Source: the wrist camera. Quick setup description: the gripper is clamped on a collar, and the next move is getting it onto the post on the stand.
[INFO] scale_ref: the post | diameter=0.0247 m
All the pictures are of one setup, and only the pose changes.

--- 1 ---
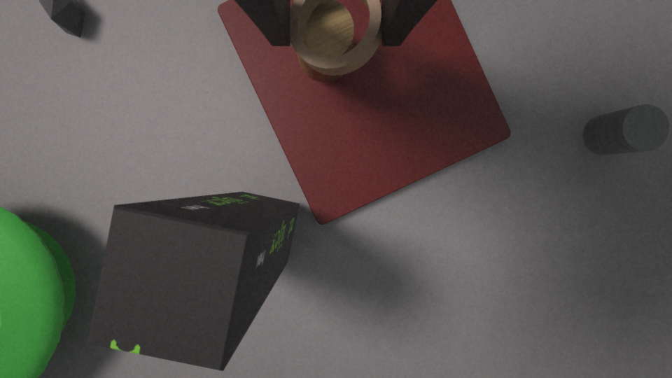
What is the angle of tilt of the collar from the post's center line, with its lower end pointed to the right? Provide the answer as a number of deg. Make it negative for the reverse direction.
14

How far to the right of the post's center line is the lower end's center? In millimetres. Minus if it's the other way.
6.0

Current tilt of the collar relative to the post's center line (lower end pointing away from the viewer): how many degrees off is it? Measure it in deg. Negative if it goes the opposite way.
-1

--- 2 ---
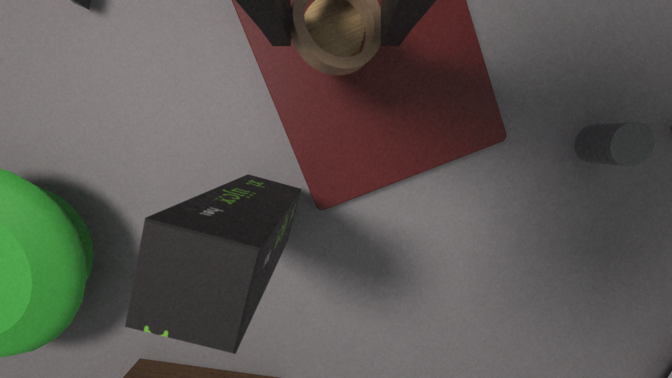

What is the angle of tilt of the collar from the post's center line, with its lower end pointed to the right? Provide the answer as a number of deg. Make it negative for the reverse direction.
-19

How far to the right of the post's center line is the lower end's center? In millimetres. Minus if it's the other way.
0.1

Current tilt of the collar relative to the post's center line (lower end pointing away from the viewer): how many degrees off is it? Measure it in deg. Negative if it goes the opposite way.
-8

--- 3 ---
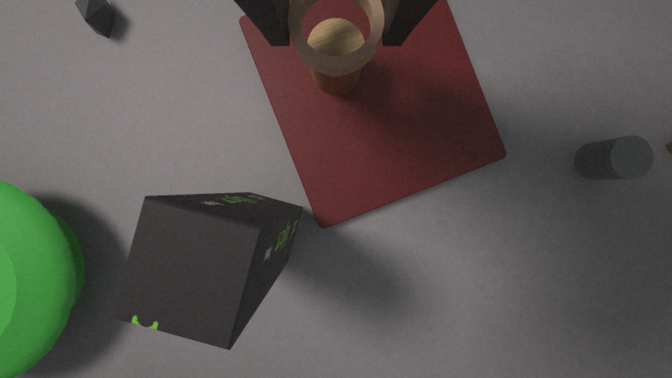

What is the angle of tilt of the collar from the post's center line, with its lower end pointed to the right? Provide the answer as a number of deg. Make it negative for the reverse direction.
0

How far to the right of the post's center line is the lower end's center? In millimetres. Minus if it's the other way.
0.0

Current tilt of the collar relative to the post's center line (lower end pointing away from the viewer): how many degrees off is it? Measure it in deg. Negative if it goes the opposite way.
0

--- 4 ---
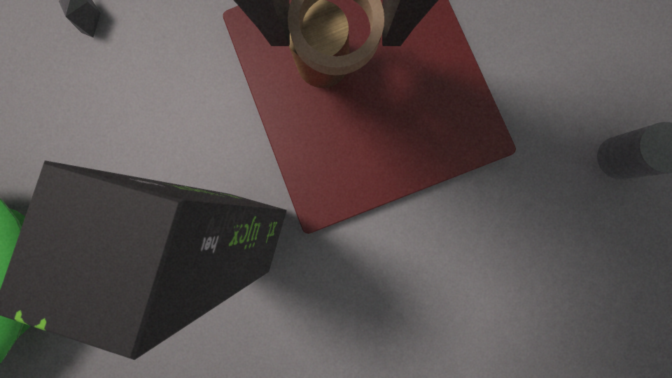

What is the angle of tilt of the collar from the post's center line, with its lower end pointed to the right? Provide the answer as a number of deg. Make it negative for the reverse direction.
-2

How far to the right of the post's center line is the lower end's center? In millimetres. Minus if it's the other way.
7.3

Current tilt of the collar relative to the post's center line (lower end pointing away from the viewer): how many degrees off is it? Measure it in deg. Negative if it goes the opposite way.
5
